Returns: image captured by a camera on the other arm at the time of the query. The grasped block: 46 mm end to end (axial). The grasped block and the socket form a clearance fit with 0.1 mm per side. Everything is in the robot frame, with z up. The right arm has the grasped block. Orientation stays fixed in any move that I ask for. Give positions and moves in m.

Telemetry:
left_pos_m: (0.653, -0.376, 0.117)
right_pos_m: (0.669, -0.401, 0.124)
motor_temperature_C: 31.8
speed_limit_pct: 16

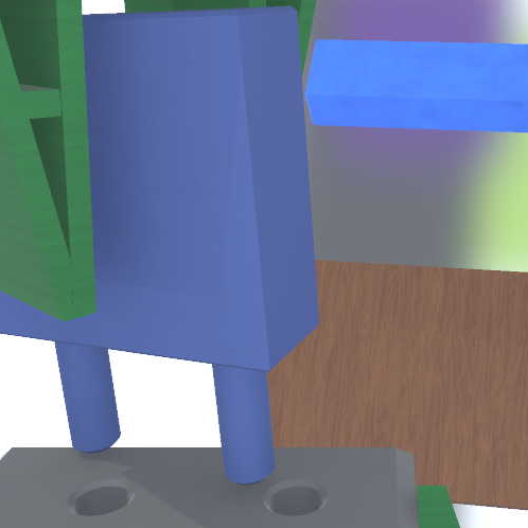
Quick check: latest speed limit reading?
16%
